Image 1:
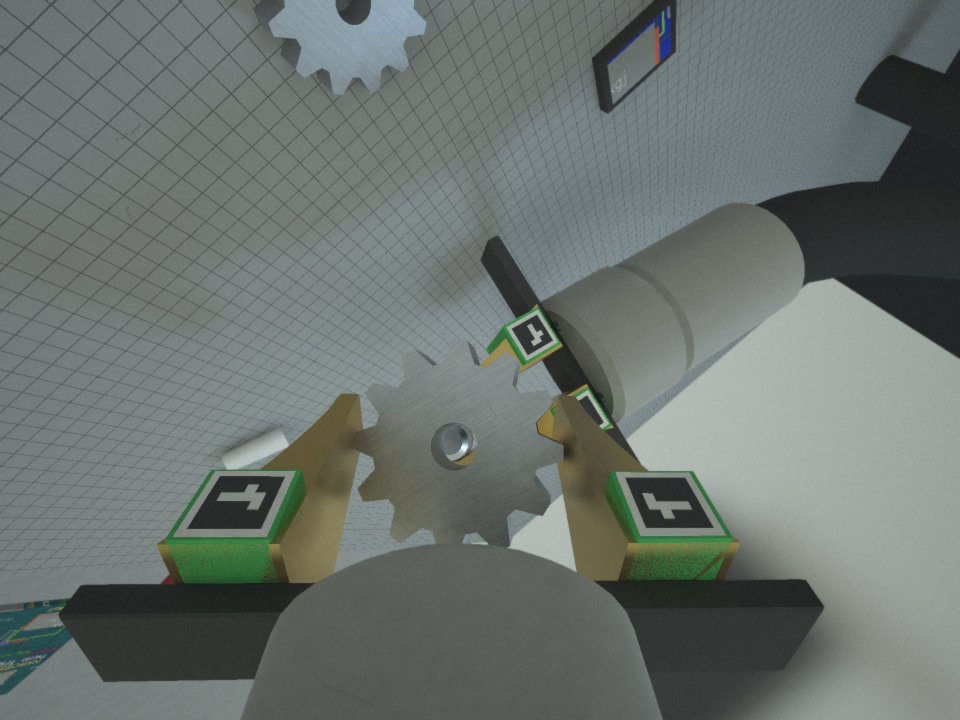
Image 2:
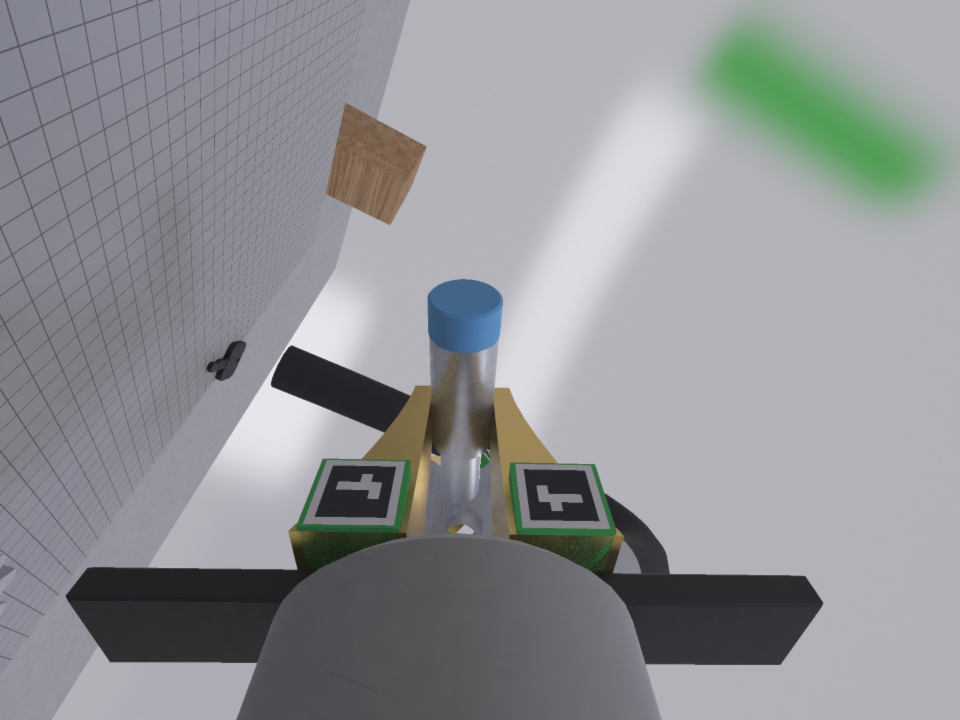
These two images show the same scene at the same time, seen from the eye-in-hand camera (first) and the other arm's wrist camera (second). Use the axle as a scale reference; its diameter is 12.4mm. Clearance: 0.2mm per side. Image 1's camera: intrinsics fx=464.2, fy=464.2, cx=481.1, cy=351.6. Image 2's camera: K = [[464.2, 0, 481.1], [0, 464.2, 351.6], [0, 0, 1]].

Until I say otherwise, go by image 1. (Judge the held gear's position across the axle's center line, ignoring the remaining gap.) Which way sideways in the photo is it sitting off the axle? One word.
right

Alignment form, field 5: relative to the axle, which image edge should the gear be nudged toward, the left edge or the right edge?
Left edge

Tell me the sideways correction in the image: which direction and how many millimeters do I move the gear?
Left, 4.4 mm

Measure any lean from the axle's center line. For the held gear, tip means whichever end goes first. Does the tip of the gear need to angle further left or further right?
Further left

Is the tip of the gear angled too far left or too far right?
Too far right
